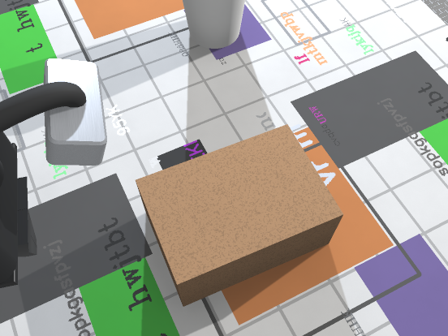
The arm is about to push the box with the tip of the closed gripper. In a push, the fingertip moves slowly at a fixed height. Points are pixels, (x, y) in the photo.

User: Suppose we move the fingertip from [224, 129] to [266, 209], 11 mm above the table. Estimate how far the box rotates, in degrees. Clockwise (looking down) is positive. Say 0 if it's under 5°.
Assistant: 35
